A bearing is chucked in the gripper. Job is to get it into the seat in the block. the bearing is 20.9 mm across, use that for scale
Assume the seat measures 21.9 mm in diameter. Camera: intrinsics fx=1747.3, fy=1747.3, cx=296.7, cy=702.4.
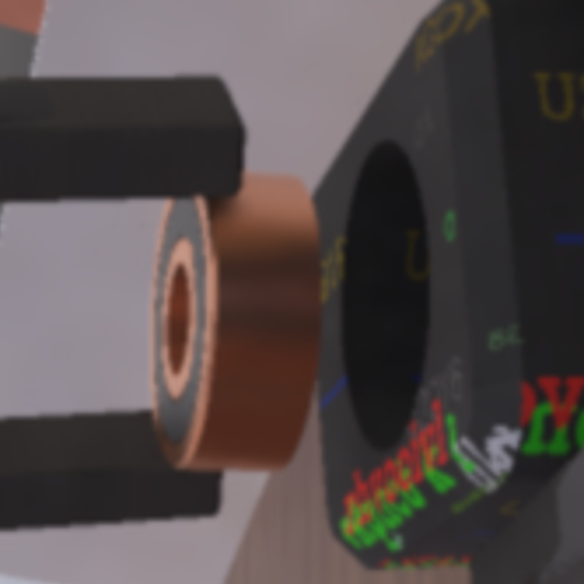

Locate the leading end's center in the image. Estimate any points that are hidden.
[279, 325]
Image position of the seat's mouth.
[381, 298]
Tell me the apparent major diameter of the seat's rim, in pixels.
312 px
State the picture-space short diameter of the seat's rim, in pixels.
90 px
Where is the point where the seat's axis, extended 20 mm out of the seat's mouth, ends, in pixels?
[104, 297]
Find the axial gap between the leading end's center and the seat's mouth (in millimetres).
7.3 mm
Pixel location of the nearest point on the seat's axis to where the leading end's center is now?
[283, 298]
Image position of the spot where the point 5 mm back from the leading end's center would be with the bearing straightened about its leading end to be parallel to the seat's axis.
[211, 325]
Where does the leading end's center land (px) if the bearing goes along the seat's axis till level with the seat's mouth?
[377, 325]
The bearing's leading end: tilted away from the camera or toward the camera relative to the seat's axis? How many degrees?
Away, 1°
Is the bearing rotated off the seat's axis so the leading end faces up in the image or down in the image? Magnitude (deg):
Down, 3°
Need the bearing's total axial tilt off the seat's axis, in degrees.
3°
